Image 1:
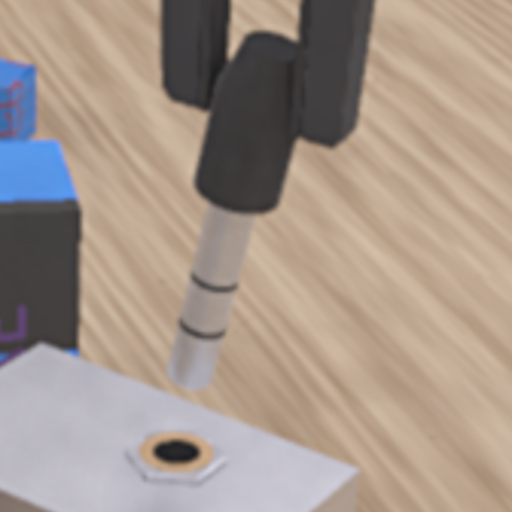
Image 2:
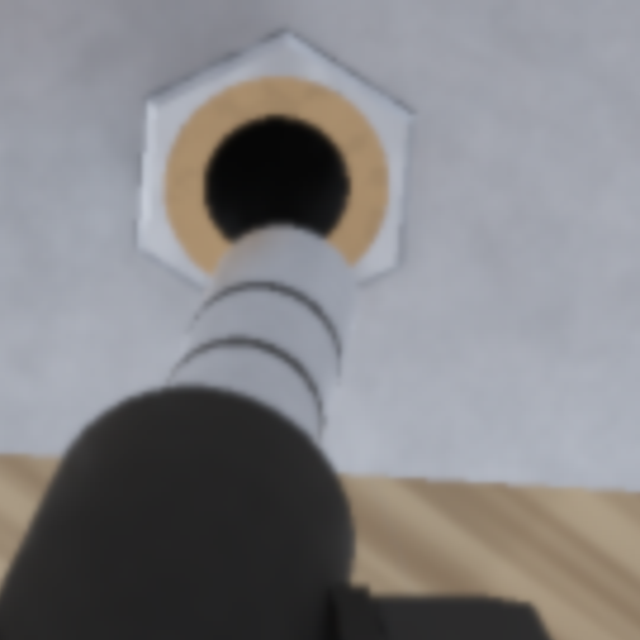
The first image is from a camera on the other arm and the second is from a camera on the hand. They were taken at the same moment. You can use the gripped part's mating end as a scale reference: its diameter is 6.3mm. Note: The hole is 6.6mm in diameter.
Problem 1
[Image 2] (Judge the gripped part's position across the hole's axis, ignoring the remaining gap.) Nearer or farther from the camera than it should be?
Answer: farther

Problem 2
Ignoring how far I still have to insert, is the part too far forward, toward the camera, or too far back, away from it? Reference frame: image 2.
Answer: It's too far back.

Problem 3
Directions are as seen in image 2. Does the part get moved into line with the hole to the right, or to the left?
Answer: right

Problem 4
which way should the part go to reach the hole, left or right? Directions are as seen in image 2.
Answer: right
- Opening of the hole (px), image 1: (176, 452)
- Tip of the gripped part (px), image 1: (188, 379)
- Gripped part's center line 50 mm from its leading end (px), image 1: (272, 48)
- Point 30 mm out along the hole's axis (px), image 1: (186, 255)
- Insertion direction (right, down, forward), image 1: [-0.10, 0.85, 0.52]
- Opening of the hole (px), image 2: (276, 186)
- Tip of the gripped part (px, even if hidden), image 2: (286, 293)
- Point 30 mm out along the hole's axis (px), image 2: (337, 403)
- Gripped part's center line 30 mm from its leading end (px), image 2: (198, 536)
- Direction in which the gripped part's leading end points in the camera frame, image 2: [0.19, -0.17, 0.97]
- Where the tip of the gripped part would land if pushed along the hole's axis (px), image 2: (266, 220)
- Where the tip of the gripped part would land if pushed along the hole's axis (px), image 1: (185, 447)
